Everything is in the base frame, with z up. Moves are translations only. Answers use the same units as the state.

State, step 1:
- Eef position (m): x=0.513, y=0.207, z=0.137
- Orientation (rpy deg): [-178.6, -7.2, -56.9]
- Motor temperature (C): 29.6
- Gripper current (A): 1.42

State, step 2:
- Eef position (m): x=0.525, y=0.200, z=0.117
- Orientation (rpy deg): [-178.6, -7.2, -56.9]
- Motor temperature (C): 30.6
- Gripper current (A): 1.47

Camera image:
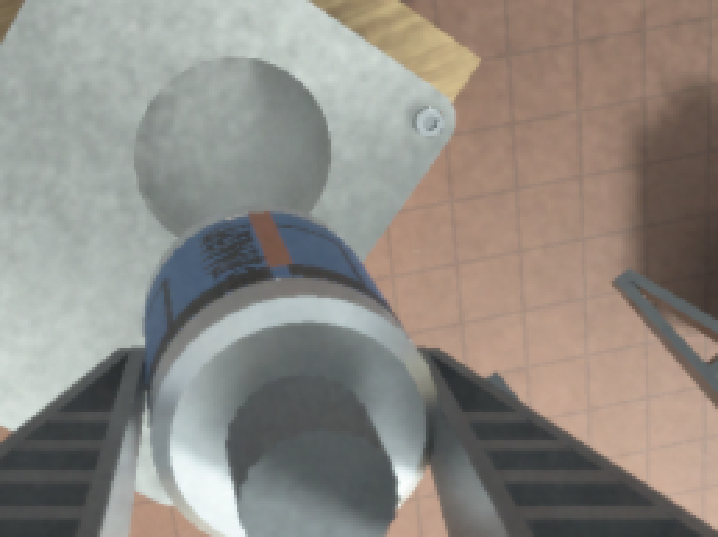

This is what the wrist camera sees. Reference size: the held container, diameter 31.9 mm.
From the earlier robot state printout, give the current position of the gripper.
x=0.525, y=0.200, z=0.117
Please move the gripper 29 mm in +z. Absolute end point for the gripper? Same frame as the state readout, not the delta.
x=0.525, y=0.200, z=0.146
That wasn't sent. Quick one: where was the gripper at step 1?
x=0.513, y=0.207, z=0.137
